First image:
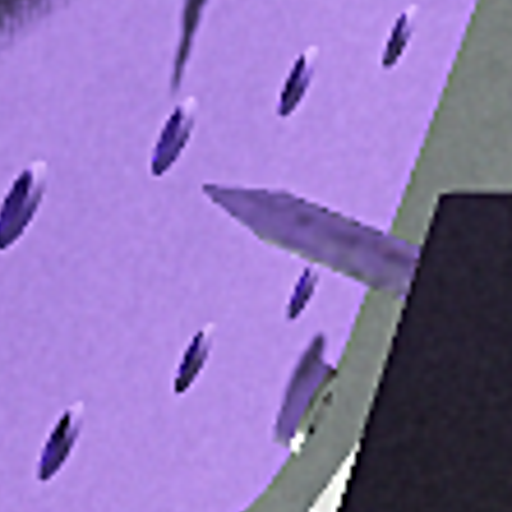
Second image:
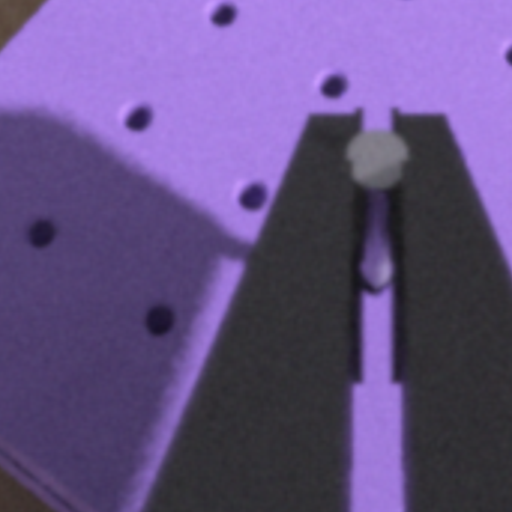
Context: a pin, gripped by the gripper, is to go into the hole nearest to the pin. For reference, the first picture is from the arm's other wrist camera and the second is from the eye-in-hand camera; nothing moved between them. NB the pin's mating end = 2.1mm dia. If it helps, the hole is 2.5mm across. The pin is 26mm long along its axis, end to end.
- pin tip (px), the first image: (204, 188)
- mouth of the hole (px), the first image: (174, 136)
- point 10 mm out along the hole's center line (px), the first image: (400, 245)
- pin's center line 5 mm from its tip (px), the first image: (319, 235)
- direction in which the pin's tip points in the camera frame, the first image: [-0.90, -0.30, 0.30]
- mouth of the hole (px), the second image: (372, 278)
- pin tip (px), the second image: (377, 286)
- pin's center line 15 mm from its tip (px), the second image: (377, 218)
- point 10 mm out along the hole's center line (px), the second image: (381, 236)
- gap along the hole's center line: 2 mm
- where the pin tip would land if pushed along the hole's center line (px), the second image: (375, 294)
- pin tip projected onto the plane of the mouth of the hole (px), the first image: (155, 164)
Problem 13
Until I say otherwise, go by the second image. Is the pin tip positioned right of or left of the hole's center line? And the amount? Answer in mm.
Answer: 1 mm right
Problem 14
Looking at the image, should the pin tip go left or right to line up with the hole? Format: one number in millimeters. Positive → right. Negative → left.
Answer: -1
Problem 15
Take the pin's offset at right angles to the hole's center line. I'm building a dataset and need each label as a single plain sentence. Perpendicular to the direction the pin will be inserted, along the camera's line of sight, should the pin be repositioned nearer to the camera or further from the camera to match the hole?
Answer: It should be repositioned further from the camera.
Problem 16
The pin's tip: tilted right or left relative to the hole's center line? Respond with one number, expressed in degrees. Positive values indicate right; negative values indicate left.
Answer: +5
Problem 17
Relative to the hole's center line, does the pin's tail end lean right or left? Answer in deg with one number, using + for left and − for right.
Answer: +5
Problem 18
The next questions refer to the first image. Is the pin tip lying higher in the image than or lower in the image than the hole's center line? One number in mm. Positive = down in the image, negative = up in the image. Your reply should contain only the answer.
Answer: +1
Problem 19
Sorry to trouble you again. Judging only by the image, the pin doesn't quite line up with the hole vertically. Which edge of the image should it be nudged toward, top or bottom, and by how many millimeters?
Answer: Top, 1 mm
